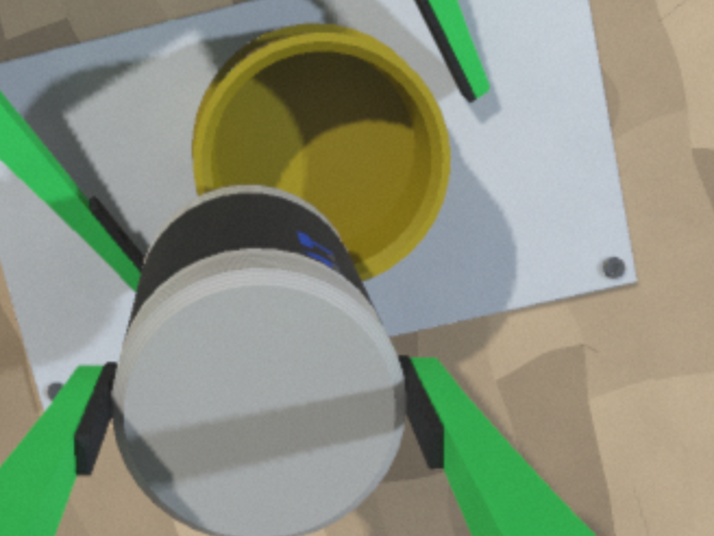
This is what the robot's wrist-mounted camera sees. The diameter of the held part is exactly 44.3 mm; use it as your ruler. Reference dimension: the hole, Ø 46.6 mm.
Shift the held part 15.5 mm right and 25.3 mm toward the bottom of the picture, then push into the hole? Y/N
No. That move goes the wrong way. Swing the held part's back end 2.3° left and 2.5° toward the top of the picture, pivoting on its leading end. Move the held part 15.5 mm right and 25.3 mm toward the top of the picture. Then push it straight in.
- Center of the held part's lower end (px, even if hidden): (246, 286)
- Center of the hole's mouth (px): (321, 164)
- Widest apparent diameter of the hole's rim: 223 px
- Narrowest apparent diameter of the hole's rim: 218 px
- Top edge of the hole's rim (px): (323, 51)
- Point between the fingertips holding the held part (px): (256, 375)
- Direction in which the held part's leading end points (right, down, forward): [-0.02, -0.24, 0.97]
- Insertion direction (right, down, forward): [0.02, -0.19, 0.98]
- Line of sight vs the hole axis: 8.4°
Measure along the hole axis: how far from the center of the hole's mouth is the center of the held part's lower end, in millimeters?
Unclear from nearly end-on: probably 0 to 16 mm. A side view would help.
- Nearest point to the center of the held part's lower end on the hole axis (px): (322, 167)
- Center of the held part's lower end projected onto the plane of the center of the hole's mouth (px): (247, 281)
